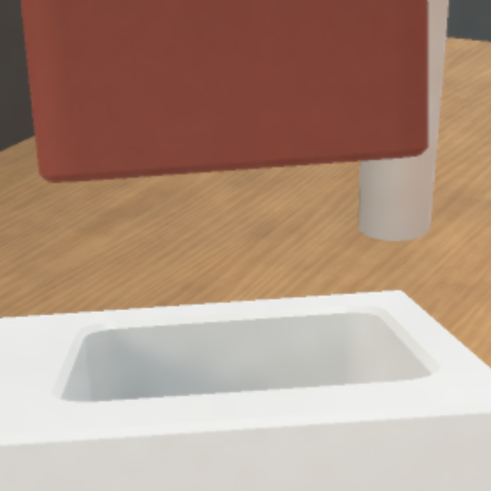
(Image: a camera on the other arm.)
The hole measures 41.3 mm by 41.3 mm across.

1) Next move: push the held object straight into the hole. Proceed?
Yes. It's lined up and straight, so push it straight in.

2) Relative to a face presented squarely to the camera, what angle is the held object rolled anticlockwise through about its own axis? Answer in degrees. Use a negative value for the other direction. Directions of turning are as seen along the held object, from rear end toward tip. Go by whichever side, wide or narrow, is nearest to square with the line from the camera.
+2
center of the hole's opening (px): x=237, y=346
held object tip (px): x=226, y=159
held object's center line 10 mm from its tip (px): x=221, y=71
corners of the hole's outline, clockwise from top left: x=86, y=324, x=374, y=304, x=441, y=376, x=54, y=402
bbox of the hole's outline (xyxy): [54, 304, 441, 402]
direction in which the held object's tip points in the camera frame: [0.07, 0.95, 0.29]
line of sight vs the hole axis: 77 deg
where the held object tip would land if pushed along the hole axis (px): x=237, y=346
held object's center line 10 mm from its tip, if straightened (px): x=221, y=71
